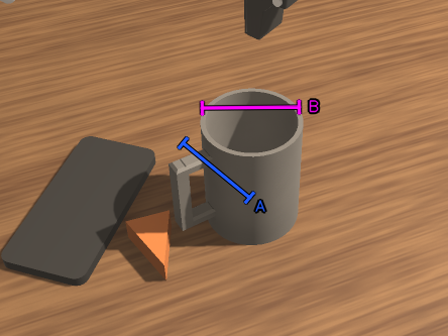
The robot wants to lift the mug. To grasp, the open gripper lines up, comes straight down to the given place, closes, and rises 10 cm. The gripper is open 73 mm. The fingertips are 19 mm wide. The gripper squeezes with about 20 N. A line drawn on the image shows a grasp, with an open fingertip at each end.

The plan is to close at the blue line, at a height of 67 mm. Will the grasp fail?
No.
